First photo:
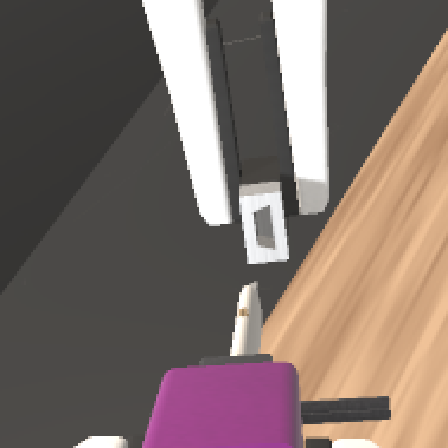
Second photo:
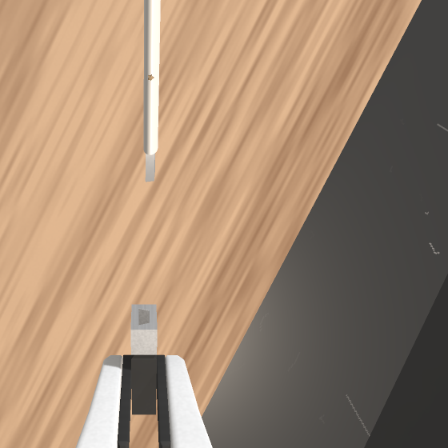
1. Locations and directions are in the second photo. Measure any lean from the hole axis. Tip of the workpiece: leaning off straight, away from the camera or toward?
Away

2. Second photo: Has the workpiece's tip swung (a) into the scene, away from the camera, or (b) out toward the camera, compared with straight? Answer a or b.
a

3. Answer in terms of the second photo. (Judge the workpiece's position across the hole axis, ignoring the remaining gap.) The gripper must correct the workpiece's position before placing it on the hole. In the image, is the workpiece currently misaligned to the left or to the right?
To the right

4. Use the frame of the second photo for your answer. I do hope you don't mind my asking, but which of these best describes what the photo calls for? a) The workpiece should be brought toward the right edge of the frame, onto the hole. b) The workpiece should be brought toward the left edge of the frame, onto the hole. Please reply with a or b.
b
